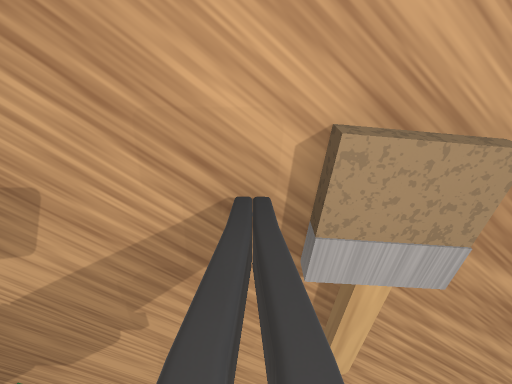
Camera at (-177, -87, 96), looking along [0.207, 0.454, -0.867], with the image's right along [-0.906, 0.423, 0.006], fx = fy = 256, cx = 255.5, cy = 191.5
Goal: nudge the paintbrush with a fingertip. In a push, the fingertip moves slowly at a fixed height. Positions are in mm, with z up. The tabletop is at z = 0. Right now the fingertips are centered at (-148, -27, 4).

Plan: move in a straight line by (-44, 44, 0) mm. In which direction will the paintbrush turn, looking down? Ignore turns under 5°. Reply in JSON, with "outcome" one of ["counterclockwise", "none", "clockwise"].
{"outcome": "none"}
